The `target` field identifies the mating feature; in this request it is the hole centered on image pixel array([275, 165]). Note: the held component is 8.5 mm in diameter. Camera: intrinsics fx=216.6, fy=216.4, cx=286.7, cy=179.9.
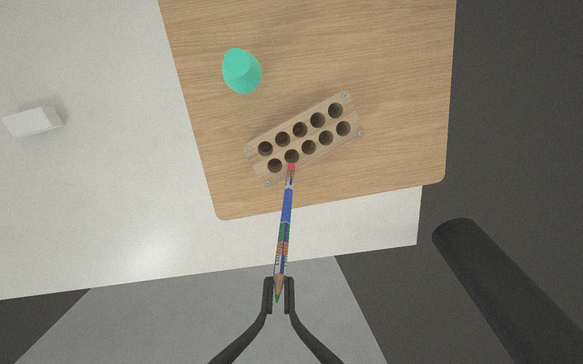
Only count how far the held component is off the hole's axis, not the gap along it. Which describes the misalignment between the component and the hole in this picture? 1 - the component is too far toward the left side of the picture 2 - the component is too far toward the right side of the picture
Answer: 2

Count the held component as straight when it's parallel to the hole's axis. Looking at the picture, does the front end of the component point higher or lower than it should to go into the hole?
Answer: higher

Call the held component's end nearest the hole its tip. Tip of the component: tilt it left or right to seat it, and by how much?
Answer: Left by 9°

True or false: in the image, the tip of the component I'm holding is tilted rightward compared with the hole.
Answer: True

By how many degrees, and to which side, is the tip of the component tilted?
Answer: 9° to the right
